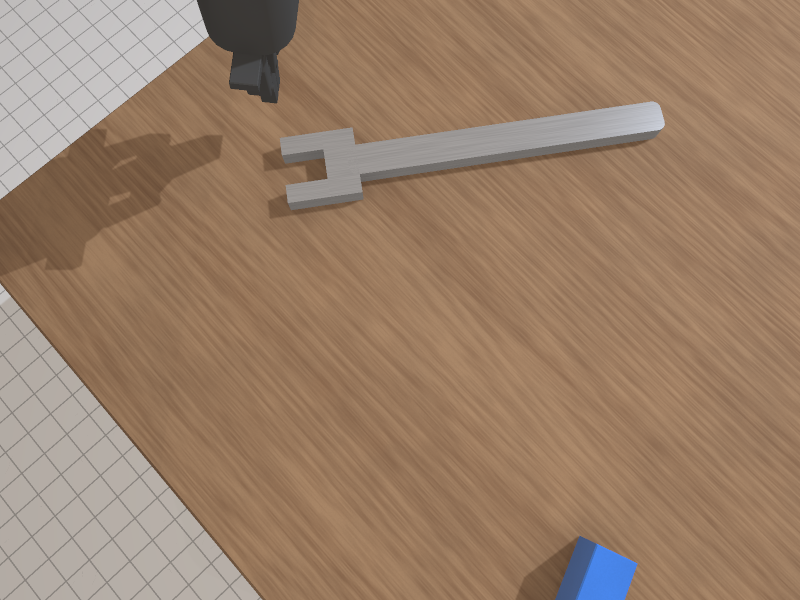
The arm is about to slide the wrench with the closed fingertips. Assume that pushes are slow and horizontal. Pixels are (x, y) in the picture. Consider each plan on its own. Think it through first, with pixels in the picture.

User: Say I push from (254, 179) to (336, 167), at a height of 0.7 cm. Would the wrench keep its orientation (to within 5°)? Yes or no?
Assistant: Center of mass: (456, 149)
Looking along the push, its line passes 0.1 cm right of the center of mass.
That leaves almost no lever to turn it.
Answer: Yes

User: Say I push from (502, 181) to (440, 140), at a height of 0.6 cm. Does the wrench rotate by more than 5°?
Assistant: Center of mass: (456, 149)
Looking along the push, its line passes 0.1 cm left of the center of mass.
That leaves almost no lever to turn it.
Answer: No.

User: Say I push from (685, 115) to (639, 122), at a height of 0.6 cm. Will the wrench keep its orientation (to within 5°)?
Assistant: Center of mass: (456, 149)
The line of the push goes through the center of mass.
That leaves almost no lever to turn it.
Answer: Yes

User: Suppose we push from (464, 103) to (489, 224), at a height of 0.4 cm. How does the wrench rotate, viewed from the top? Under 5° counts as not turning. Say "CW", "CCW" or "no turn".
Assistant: Center of mass: (456, 149)
Looking along the push, its line passes 1.2 cm left of the center of mass.
Pushing on the left turns it clockwise.
Answer: CW

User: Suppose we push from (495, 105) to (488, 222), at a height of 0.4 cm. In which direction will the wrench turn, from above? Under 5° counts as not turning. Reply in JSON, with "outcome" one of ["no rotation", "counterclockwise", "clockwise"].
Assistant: Center of mass: (456, 149)
Looking along the push, its line passes 2.4 cm left of the center of mass.
Pushing on the left turns it clockwise.
Answer: {"outcome": "clockwise"}

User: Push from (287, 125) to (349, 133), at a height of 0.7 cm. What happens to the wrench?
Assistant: Center of mass: (456, 149)
Looking along the push, its line passes 0.2 cm left of the center of mass.
That leaves almost no lever to turn it.
Answer: It slides along with almost no turn.
